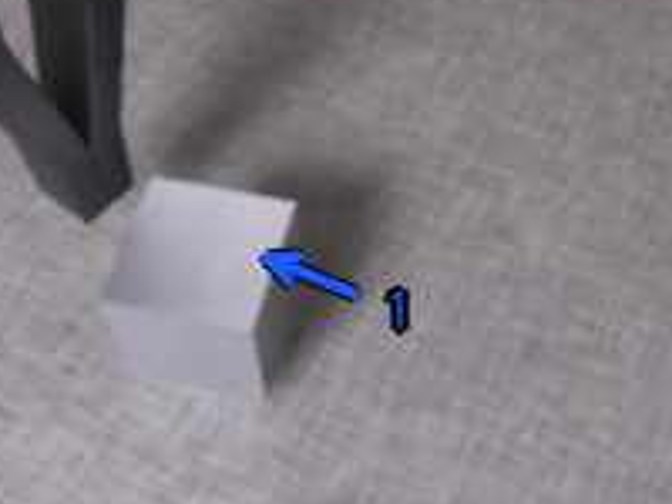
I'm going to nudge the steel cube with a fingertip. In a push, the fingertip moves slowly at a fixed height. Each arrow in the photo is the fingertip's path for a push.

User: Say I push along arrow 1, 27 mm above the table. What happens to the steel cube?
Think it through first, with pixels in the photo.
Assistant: The push goes from (354, 293) to (268, 258).
In the photo, it goes mostly left.
The center of mass is at (210, 291). Projected to the push's height, it's at (208, 282).
The push's line passes above the center of mass.
Pushing left, above the center of mass, turns it counterclockwise.
Answer: It slides, and turns counterclockwise by about 20° (seen from above).
